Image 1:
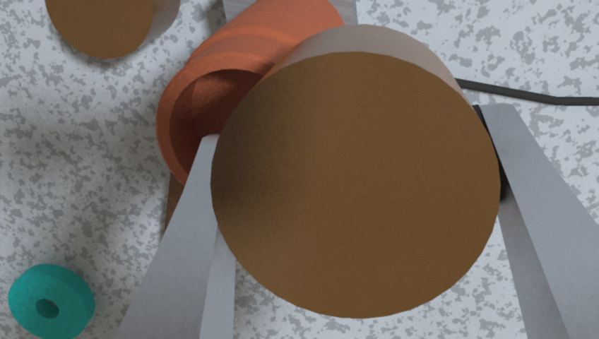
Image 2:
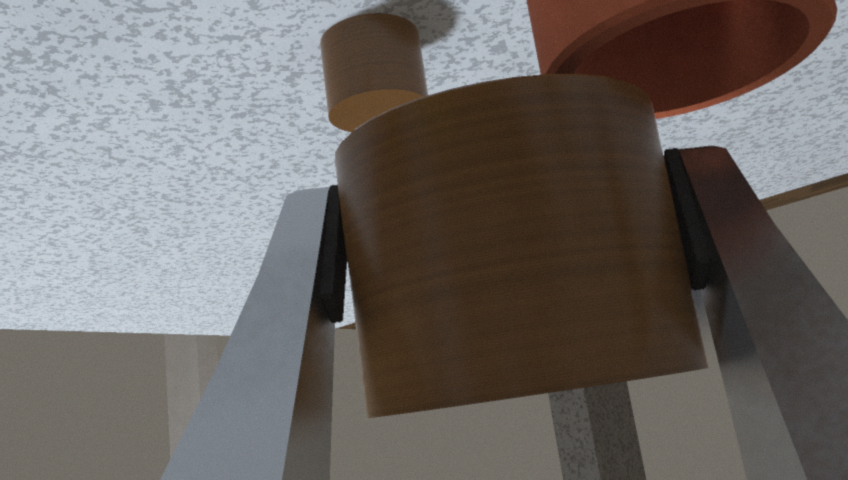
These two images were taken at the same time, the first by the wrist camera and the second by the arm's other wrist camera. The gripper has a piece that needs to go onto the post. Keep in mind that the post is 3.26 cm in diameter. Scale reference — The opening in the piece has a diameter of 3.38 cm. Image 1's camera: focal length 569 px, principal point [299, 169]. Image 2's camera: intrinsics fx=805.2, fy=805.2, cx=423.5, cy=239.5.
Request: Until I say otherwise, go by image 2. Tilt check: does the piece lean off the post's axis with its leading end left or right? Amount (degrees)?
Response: right, 1 degree

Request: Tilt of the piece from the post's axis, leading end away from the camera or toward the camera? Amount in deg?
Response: toward, 4 degrees

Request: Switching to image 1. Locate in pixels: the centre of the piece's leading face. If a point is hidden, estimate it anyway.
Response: [357, 131]

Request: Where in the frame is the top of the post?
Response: [237, 137]

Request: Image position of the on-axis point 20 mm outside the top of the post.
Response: [209, 182]

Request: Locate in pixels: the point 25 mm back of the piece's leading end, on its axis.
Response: [352, 183]

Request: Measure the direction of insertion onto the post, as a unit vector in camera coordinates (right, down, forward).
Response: [0.12, -0.41, 0.90]

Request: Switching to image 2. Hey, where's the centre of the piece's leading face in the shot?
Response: [491, 138]

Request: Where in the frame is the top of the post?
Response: [684, 64]

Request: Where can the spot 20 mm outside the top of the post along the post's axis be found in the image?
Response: [725, 230]

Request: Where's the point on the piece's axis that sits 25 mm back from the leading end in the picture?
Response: [527, 351]

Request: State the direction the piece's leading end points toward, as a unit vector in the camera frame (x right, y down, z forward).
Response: [-0.14, -0.97, 0.20]

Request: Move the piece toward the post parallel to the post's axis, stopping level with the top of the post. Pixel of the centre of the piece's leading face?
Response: [485, 103]

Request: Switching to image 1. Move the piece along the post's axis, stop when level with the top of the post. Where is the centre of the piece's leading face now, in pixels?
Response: [358, 122]
